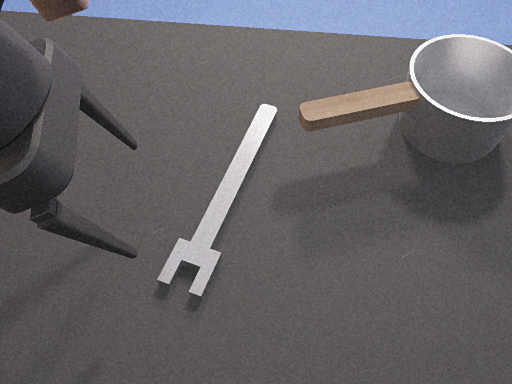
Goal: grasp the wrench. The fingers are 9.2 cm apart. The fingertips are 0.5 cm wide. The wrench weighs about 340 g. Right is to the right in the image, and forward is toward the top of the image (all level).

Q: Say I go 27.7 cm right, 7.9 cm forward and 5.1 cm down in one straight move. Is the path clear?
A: No
